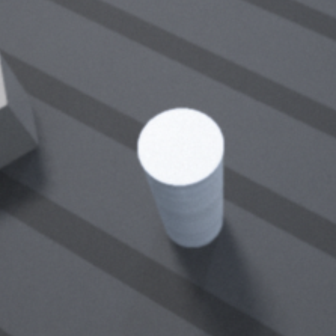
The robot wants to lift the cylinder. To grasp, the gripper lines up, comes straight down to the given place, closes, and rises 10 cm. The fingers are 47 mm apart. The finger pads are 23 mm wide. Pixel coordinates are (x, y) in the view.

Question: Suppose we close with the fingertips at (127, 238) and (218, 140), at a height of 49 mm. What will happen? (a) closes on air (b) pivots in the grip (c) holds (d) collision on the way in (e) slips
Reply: c
